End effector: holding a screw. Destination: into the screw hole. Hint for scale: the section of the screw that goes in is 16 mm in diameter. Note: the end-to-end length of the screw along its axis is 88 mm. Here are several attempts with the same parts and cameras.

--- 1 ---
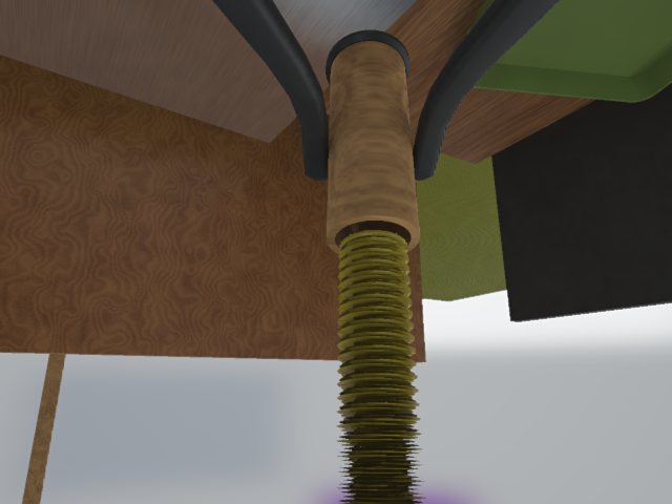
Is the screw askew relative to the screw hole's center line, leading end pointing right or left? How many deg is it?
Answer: 0 degrees

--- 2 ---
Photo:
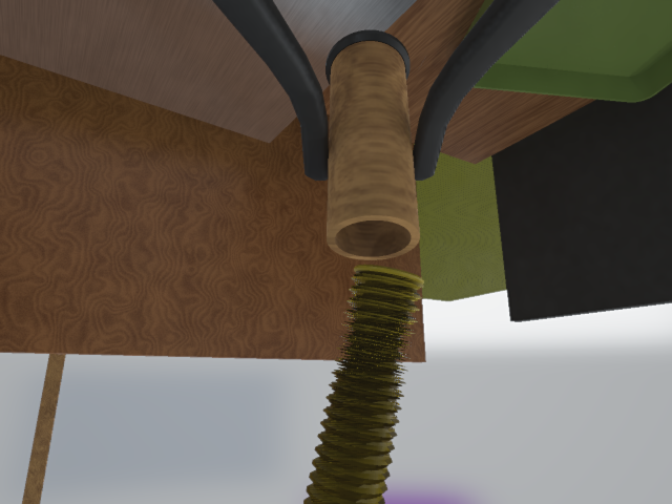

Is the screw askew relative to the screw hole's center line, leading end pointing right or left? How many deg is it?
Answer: right, 13 degrees

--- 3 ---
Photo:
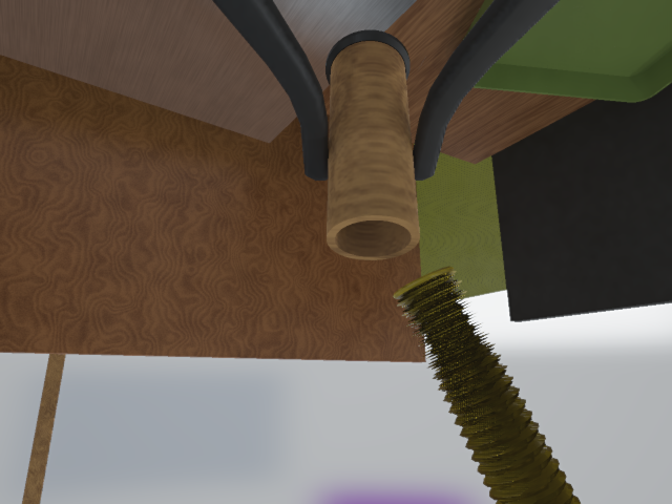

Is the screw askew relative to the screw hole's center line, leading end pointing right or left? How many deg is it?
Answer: left, 23 degrees
